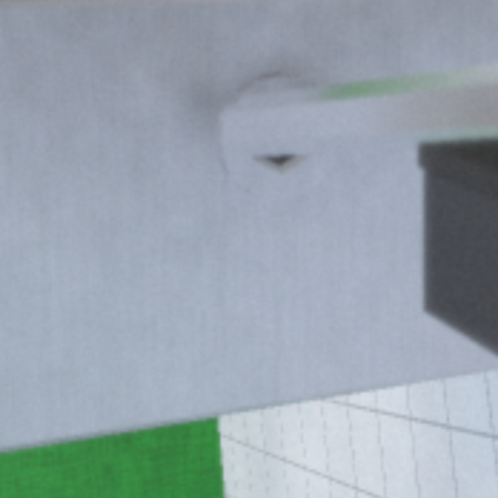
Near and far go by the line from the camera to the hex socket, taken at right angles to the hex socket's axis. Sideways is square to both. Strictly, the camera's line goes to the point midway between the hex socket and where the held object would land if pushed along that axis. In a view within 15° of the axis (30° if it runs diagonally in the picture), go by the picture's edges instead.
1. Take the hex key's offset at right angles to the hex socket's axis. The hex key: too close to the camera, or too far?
Too close

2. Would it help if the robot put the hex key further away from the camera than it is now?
Yes

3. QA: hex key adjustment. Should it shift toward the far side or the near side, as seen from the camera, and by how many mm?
Far side, 8 mm

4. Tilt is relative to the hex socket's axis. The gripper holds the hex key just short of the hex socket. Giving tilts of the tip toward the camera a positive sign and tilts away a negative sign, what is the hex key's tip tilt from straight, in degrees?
+6°

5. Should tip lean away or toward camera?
away

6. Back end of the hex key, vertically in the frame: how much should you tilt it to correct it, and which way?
13°, down

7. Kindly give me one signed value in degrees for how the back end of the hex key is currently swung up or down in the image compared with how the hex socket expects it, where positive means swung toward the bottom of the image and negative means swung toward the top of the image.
-13°

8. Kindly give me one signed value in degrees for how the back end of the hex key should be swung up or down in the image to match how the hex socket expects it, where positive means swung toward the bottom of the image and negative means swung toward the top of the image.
+13°
